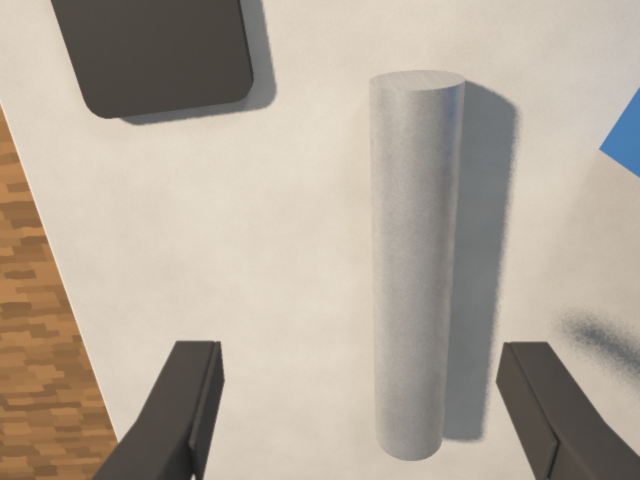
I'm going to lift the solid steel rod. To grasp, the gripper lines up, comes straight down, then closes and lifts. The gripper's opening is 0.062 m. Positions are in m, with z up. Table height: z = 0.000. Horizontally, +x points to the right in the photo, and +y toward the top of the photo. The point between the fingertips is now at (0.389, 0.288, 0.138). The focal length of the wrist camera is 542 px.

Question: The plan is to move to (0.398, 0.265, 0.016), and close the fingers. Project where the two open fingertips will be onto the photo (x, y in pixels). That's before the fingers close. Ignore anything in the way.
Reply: (290, 219) and (430, 219)

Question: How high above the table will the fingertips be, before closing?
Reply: 0.016 m

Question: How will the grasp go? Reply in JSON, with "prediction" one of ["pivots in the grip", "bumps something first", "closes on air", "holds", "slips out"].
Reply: {"prediction": "bumps something first"}

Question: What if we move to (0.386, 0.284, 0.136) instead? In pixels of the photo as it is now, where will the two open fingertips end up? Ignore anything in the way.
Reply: (214, 368) and (482, 369)

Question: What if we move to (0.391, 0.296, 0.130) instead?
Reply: (236, 309) and (504, 310)

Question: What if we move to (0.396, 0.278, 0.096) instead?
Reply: (272, 294) and (477, 295)

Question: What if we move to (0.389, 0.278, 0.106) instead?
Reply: (243, 314) and (460, 314)

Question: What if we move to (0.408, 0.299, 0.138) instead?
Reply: (307, 320) and (595, 321)
